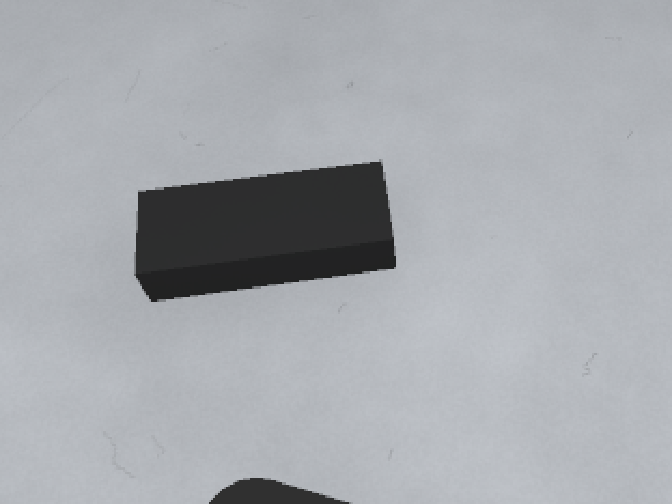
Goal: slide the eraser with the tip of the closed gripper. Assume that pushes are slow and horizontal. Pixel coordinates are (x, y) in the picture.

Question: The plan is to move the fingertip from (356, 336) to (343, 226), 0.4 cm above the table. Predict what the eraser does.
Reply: It slides, and turns counterclockwise by about 30° (seen from above).
